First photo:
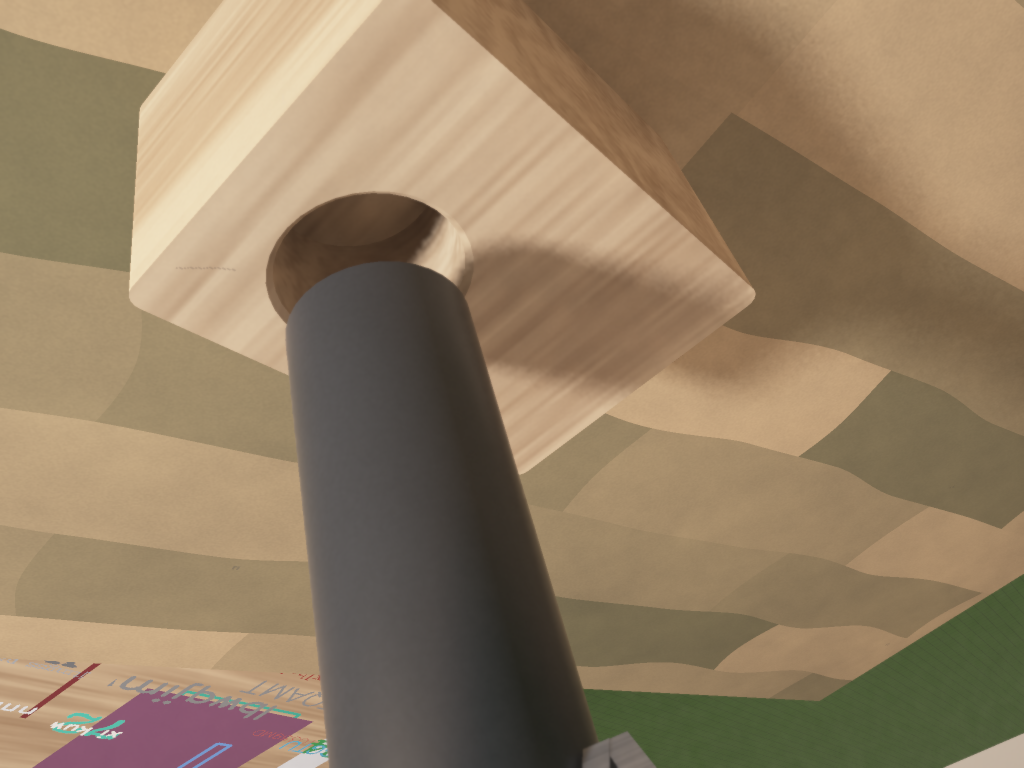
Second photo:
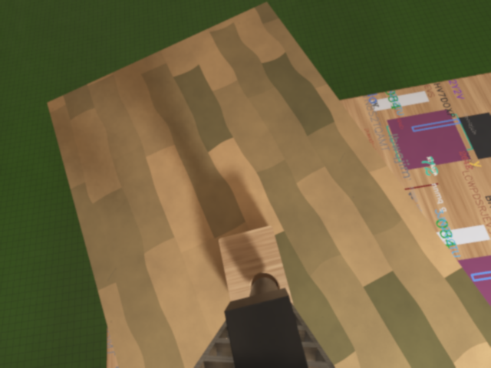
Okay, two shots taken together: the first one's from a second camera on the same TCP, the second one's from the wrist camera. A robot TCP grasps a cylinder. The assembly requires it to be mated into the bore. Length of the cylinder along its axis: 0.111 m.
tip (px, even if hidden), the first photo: (378, 322)
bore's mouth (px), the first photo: (372, 277)
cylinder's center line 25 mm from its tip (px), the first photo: (407, 471)
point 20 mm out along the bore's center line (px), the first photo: (393, 380)
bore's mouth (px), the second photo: (264, 288)
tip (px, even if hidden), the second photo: (264, 291)
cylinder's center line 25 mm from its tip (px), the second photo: (264, 297)
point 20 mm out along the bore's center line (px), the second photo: (264, 292)
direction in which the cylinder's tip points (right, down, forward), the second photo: [0.08, 0.26, 0.96]
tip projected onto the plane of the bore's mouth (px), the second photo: (264, 289)
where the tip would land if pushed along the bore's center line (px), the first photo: (368, 272)
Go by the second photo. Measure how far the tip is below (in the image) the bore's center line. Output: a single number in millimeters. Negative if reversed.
1.1
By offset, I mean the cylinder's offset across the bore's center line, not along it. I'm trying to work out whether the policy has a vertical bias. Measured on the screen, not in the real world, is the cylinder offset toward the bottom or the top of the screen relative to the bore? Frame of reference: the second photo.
Bottom
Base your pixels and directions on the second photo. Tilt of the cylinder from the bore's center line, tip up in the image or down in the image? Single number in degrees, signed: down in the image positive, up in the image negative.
0.0
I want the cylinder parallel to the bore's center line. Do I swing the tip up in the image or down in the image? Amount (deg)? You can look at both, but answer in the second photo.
0.0°
